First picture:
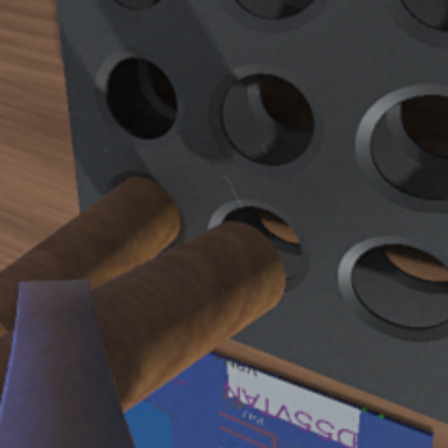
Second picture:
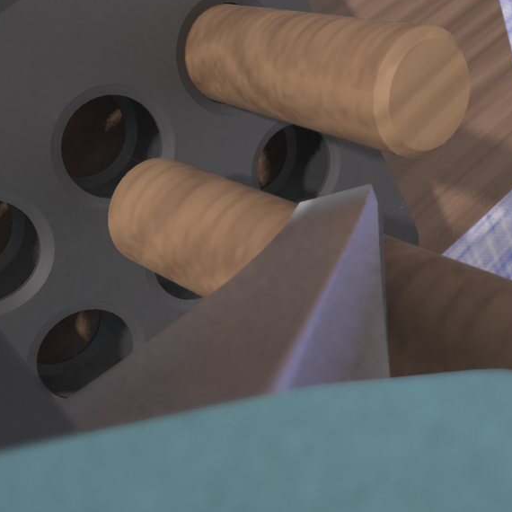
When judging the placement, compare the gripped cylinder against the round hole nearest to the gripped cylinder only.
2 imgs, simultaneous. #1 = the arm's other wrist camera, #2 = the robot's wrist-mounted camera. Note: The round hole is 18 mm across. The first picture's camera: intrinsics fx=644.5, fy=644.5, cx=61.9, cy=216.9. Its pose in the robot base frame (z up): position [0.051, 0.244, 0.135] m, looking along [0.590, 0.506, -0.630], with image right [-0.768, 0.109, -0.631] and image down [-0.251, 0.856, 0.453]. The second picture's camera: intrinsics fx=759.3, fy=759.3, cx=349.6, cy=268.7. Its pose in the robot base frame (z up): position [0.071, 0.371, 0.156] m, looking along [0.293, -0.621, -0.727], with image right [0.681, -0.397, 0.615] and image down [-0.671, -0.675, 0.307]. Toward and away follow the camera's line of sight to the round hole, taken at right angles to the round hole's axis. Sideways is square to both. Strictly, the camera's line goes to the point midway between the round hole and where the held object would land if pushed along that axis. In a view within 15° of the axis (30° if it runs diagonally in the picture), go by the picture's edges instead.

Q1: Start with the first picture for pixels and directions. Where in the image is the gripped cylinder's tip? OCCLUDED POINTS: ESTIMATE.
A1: [245, 265]
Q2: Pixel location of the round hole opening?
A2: [256, 247]
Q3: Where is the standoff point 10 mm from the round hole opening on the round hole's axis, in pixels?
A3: [233, 272]
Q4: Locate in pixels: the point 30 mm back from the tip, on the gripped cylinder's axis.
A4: [134, 332]
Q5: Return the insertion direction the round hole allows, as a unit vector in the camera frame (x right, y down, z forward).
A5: [0.63, -0.45, 0.63]
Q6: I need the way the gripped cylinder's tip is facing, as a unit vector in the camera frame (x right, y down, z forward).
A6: [0.74, -0.30, 0.61]
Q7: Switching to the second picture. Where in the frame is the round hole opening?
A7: [116, 148]
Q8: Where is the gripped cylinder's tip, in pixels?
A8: [151, 209]
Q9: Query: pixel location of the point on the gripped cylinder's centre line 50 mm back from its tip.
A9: [393, 313]
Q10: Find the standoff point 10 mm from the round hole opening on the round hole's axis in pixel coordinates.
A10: [140, 160]
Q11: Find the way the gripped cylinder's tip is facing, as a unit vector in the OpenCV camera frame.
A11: [-0.75, -0.30, 0.59]
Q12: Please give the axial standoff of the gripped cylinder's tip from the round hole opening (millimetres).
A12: 14.1 mm
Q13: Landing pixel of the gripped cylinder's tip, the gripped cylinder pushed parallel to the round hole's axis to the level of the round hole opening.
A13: [117, 189]
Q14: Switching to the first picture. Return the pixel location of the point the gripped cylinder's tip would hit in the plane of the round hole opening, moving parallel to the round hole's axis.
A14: [277, 229]
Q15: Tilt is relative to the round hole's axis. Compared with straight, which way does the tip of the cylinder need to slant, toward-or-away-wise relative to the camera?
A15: Toward the camera
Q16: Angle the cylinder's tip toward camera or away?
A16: toward
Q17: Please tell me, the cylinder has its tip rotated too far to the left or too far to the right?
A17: Too far to the right.
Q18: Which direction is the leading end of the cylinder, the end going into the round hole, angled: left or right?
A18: right
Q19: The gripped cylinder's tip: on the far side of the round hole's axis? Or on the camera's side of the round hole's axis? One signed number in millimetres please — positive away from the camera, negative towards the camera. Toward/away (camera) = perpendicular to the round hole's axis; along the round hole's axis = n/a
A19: -7.1
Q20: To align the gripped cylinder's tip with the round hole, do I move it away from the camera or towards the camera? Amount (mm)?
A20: Away, 7.1 mm
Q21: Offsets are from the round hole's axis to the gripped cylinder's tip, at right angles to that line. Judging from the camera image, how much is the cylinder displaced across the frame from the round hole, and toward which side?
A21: 0.6 mm toward the right
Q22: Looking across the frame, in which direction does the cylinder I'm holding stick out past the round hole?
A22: To the right.
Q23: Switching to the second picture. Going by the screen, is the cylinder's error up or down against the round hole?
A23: The error is down on the screen.
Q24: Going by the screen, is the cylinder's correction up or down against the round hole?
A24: The correction is up on the screen.
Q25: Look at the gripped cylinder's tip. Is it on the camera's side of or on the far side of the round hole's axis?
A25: Far side
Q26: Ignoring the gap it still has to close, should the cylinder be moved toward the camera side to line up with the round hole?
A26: Yes
